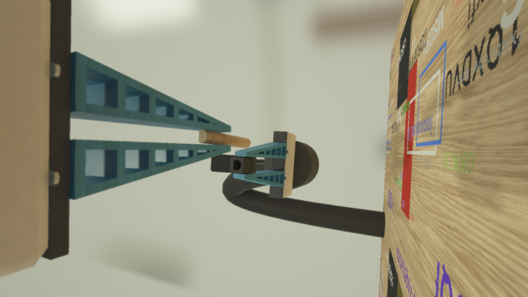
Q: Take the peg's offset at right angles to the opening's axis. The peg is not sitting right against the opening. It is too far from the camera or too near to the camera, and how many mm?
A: Too near to the camera, by 14.0 mm.
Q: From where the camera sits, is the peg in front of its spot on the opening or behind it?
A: in front
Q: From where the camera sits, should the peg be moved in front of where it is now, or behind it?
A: behind
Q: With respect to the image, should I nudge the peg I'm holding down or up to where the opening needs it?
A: down
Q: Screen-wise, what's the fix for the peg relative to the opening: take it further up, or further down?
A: Take it further down on the screen.
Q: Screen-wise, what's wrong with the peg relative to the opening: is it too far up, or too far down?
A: It's too far up on the screen.
